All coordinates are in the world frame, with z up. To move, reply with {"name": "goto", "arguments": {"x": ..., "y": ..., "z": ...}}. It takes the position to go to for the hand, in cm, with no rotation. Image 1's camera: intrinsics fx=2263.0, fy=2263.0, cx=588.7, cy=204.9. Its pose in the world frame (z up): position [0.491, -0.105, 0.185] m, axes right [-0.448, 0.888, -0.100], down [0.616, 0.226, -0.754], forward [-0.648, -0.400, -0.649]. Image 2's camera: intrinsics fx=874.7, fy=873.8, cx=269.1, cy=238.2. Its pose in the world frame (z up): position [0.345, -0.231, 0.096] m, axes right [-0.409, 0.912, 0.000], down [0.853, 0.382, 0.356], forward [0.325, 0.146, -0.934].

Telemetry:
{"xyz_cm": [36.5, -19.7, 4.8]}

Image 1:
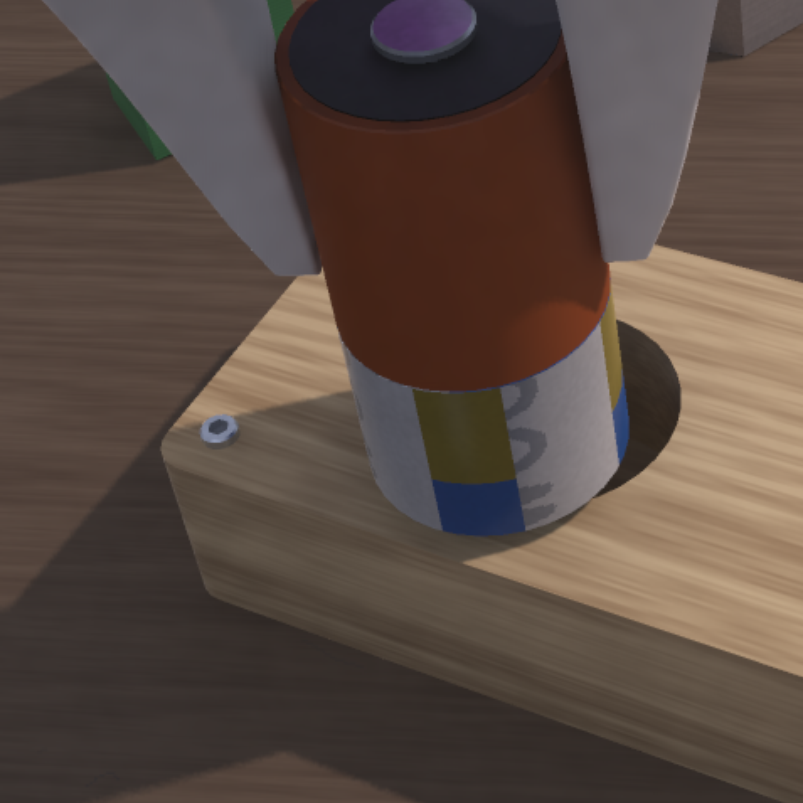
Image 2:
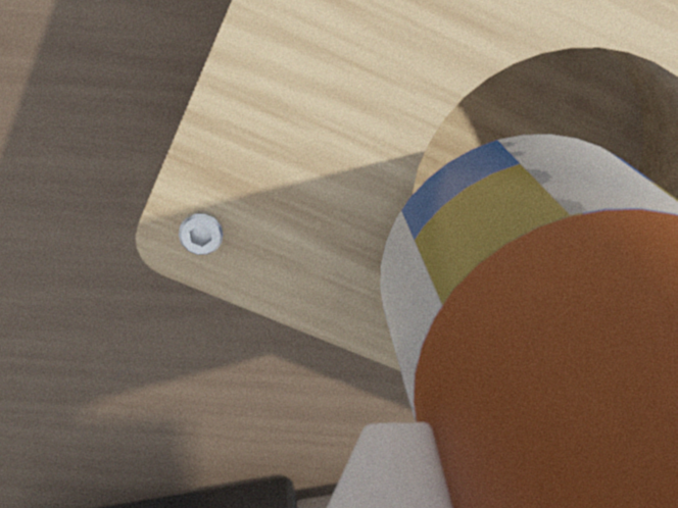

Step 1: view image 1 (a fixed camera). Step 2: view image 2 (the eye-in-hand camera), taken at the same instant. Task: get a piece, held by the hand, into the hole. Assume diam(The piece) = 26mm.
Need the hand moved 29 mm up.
{"name": "goto", "arguments": {"x": 36.5, "y": -19.7, "z": 7.7}}
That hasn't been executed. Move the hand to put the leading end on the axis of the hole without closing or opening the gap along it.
{"name": "goto", "arguments": {"x": 35.8, "y": -19.6, "z": 4.8}}
